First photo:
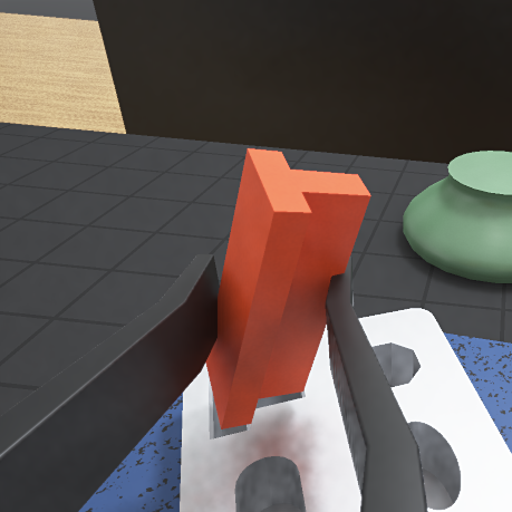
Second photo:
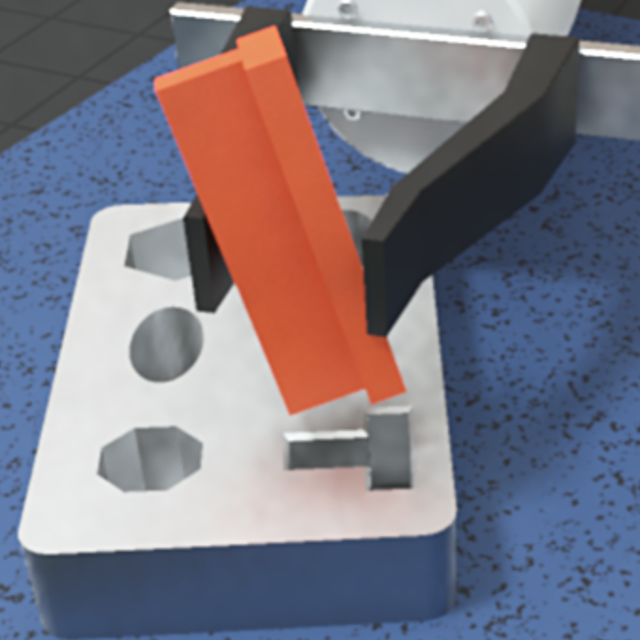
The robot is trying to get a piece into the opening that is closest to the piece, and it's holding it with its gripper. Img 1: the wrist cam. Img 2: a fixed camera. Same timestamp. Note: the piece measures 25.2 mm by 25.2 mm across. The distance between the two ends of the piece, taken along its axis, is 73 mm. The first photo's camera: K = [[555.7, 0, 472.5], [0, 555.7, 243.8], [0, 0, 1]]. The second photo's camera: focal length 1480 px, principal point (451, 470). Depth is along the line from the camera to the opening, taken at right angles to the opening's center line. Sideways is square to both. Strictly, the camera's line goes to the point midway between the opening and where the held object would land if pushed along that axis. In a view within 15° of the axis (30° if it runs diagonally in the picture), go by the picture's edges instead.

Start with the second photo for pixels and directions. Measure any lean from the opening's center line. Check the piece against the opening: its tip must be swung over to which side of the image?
Left
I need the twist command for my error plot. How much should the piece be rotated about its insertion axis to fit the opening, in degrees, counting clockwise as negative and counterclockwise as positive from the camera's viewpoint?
-8°
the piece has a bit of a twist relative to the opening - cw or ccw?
ccw
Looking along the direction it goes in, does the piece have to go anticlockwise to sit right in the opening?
No
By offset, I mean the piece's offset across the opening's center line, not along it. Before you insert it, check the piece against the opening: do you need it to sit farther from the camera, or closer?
Closer
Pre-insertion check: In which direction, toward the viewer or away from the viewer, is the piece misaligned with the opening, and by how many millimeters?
Away from the viewer, 8 mm
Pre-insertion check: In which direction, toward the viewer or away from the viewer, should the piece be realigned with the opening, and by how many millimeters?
Toward the viewer, 8 mm
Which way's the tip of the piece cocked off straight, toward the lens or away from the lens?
Toward
